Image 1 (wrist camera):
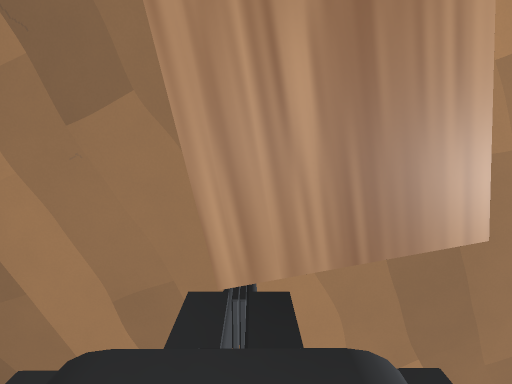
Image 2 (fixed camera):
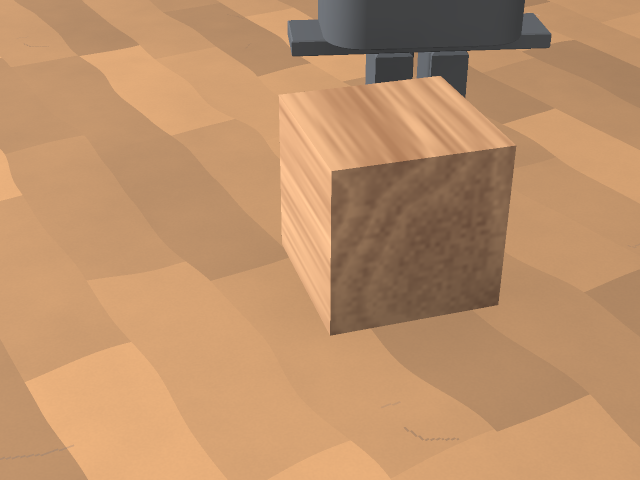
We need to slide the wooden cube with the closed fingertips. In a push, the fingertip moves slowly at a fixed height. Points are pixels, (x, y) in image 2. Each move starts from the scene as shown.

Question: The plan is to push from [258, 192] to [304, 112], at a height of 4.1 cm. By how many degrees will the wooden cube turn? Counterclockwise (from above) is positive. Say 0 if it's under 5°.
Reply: -26

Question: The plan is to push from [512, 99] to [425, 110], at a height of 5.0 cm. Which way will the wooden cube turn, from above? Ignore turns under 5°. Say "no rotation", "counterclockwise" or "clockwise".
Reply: counterclockwise

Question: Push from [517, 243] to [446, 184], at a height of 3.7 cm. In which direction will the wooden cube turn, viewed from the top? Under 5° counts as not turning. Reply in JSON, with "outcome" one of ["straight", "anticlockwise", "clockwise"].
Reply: {"outcome": "anticlockwise"}

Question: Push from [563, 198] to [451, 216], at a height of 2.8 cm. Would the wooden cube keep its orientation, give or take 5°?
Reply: No

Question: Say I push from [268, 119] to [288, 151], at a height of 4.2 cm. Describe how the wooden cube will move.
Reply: It slides, and turns counterclockwise by about 20° (seen from above).
